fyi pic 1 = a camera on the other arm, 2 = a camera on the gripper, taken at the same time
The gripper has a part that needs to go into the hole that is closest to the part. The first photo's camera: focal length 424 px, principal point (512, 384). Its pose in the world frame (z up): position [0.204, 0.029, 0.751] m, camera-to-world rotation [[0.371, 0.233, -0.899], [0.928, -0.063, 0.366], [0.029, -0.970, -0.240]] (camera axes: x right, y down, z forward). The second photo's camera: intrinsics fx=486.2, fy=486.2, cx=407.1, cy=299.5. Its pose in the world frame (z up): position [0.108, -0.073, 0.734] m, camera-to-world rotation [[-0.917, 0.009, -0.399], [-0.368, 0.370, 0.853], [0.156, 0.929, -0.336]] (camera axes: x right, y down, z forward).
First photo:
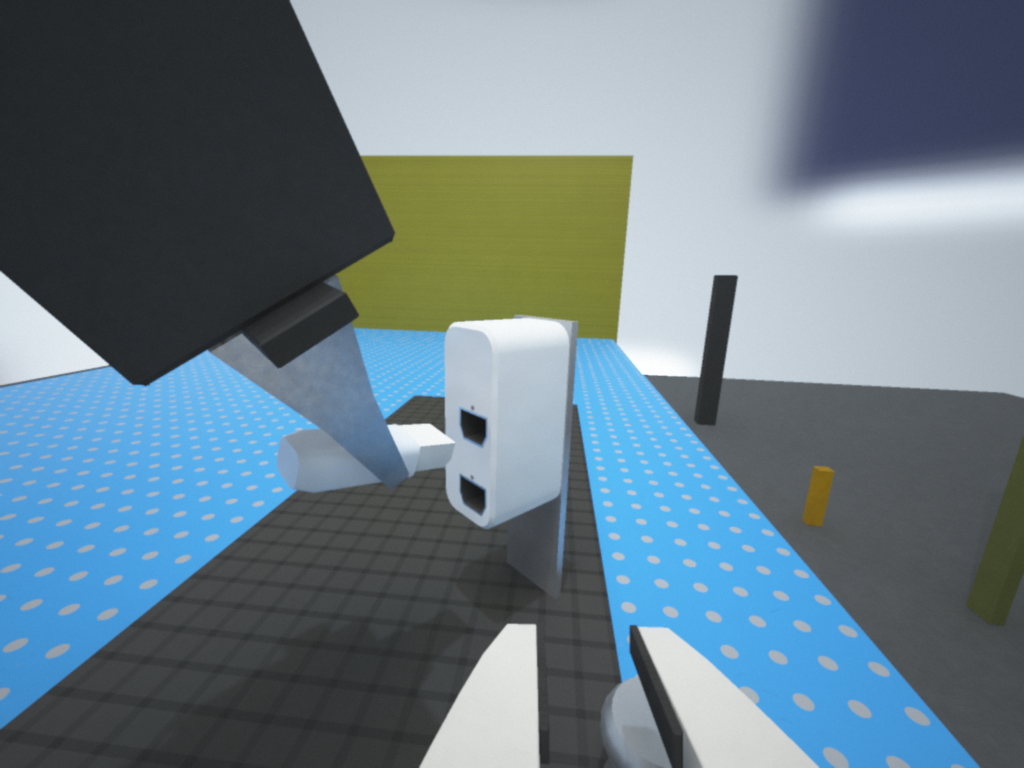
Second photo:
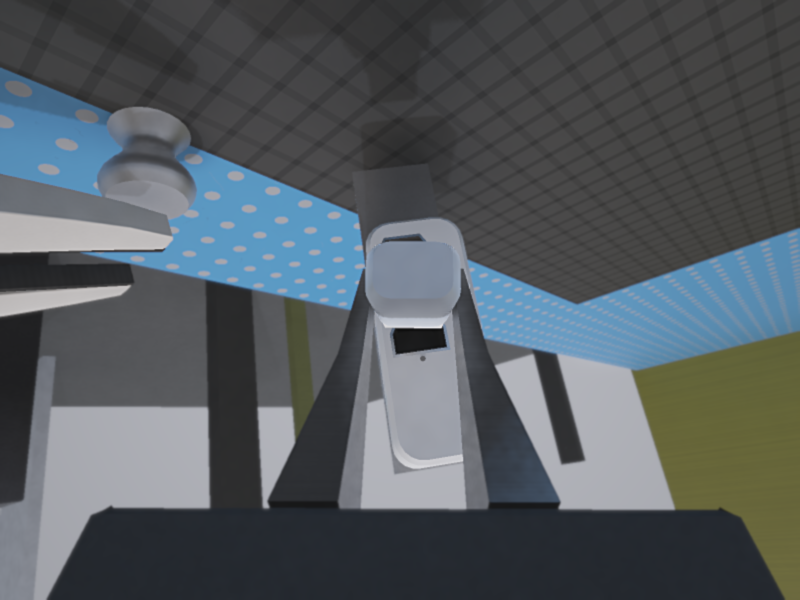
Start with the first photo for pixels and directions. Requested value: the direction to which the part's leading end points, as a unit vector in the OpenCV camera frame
[0.68, 0.02, 0.74]
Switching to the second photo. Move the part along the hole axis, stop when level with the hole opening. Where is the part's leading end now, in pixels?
(410, 326)
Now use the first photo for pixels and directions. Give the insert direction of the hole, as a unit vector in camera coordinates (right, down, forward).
[0.75, -0.14, 0.65]
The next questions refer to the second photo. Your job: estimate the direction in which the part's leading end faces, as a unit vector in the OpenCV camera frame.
[0.01, 0.16, 0.99]
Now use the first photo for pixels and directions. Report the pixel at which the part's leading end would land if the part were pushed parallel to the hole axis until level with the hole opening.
(475, 436)
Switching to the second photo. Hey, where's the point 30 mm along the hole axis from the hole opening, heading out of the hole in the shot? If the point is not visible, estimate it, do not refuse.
(424, 306)
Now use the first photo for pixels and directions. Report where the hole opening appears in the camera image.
(472, 427)
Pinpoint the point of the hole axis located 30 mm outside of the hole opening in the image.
(411, 443)
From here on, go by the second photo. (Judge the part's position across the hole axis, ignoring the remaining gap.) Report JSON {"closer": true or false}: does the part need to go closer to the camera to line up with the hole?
{"closer": true}
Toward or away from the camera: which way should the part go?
Toward the camera
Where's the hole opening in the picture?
(418, 334)
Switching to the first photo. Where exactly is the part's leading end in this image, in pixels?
(439, 446)
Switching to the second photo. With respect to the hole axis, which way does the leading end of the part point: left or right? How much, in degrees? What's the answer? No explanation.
right, 0.9 degrees
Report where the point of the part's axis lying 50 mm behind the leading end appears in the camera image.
(413, 277)
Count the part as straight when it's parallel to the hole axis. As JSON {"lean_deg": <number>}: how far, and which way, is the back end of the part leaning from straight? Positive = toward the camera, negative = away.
{"lean_deg": 11.3}
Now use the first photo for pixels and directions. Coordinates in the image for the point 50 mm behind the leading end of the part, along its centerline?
(313, 459)
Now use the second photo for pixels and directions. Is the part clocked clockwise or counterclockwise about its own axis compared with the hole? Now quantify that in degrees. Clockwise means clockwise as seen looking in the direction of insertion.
clockwise, 9.2 degrees
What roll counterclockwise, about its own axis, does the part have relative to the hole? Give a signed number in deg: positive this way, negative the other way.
-9.2
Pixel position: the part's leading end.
(413, 309)
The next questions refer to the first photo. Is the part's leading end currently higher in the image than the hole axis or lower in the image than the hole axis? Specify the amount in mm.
lower, 4.0 mm
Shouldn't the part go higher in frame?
Yes
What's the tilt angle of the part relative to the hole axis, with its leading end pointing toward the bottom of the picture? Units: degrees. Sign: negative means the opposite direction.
+7.5
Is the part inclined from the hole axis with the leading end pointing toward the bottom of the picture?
yes
